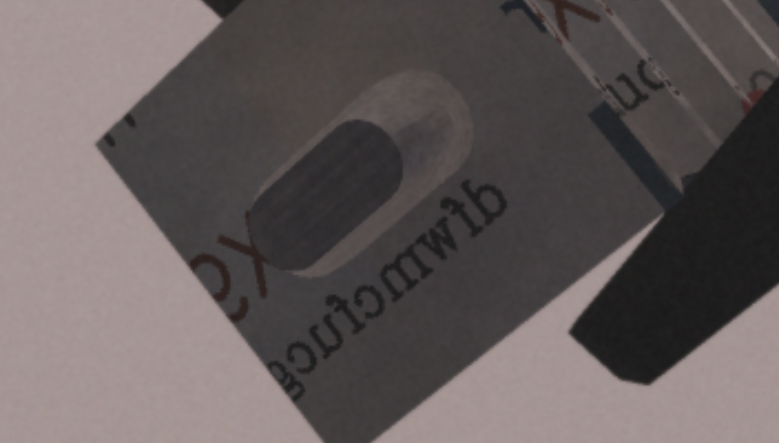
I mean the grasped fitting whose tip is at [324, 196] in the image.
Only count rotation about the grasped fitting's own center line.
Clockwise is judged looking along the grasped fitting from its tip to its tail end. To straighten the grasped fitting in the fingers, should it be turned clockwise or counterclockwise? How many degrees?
10.7° counterclockwise
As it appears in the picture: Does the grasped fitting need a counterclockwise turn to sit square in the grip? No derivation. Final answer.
Yes
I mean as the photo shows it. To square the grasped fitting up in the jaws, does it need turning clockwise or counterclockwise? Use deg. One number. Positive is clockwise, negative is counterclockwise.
-10.7
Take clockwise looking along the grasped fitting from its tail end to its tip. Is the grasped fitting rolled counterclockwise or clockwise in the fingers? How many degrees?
10.7° counterclockwise
